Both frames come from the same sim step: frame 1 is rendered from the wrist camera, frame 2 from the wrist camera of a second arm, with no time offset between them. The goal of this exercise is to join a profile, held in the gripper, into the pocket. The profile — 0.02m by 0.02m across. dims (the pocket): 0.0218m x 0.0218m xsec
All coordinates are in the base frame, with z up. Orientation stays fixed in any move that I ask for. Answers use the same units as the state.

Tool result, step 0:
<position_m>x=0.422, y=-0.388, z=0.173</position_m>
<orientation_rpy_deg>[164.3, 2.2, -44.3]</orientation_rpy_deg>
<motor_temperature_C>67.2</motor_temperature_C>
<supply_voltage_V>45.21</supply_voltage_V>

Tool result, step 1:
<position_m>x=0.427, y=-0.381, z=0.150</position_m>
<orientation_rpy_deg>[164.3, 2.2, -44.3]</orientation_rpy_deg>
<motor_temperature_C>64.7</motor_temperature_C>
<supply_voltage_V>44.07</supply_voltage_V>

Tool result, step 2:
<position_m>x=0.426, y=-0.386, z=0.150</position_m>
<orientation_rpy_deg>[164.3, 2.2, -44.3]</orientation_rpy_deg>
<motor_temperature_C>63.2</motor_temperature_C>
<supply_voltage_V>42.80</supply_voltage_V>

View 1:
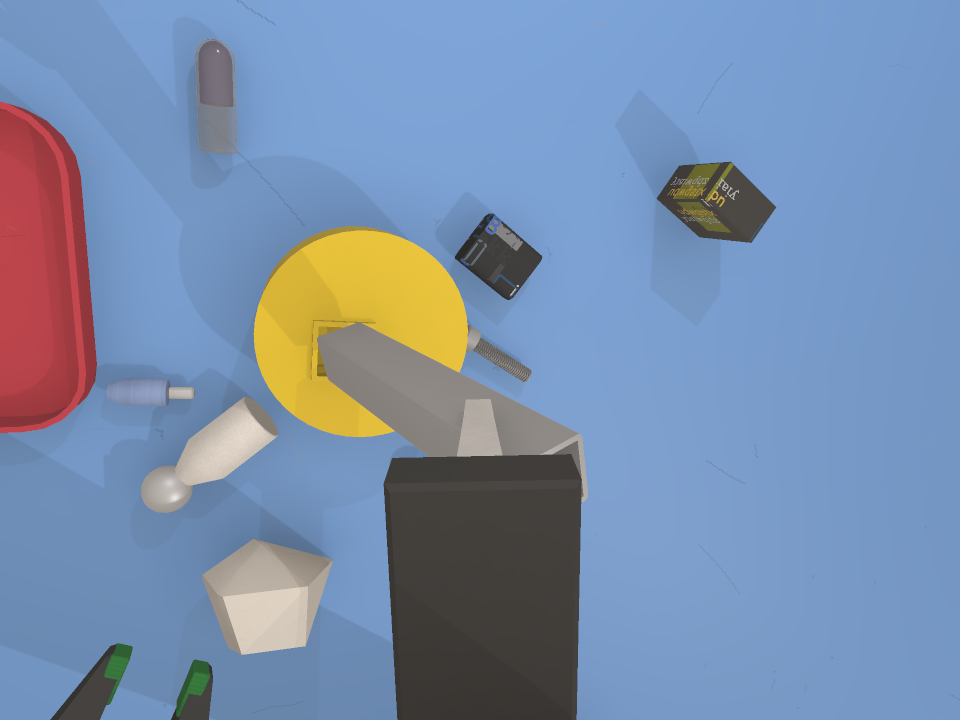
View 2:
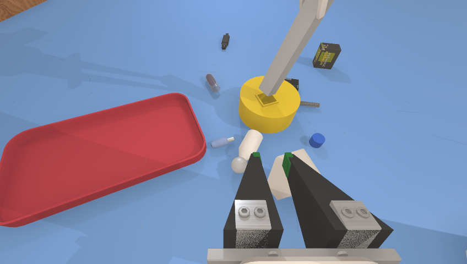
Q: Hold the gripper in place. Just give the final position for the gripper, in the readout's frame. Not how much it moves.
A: x=0.426, y=-0.386, z=0.150
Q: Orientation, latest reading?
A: [164.3, 2.2, -44.3]
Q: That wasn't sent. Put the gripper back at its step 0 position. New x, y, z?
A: x=0.422, y=-0.388, z=0.173
